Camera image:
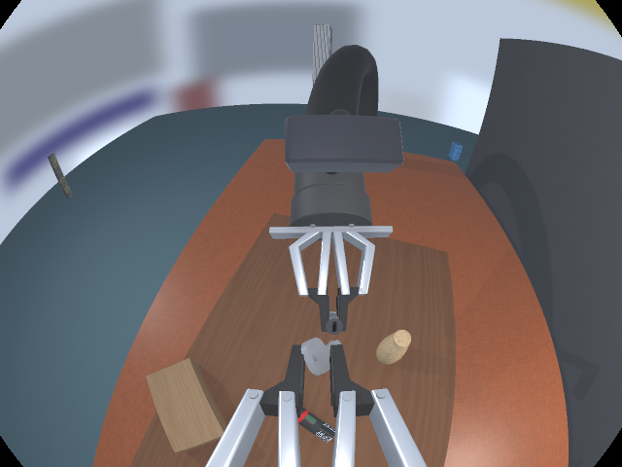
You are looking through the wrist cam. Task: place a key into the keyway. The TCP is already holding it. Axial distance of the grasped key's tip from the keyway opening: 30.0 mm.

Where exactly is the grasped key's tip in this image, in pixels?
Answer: (338, 343)

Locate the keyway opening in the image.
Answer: (334, 326)

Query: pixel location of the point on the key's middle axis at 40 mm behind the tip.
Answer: (310, 359)

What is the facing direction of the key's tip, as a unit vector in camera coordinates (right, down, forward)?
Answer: [0.48, 0.20, 0.85]

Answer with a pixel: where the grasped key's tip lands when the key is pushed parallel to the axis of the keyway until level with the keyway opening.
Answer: (335, 331)

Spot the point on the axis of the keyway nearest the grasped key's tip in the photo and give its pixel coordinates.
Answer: (337, 337)

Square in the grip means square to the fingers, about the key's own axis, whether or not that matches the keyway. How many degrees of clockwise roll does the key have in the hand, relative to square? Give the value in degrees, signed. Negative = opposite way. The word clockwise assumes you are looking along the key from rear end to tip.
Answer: -28.0

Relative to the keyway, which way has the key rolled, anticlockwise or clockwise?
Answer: anticlockwise

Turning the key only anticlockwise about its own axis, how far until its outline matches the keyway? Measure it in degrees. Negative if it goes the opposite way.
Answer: -29.2

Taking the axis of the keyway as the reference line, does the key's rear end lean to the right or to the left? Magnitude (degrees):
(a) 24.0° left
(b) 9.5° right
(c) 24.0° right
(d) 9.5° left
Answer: a

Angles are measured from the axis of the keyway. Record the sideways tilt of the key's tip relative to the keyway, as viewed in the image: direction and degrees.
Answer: Right, 24.0°

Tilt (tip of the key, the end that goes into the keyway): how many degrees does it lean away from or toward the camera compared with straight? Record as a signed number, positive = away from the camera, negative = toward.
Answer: 12.2°

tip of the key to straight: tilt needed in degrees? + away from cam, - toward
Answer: -12.2°

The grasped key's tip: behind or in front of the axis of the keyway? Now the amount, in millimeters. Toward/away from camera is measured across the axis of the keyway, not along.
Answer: behind, 4 mm

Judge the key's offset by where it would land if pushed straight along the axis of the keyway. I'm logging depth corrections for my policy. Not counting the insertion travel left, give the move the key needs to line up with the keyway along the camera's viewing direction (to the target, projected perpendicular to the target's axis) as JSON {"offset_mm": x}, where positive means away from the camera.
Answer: {"offset_mm": -4}

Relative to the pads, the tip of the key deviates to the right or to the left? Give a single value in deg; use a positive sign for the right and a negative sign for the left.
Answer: 26.3
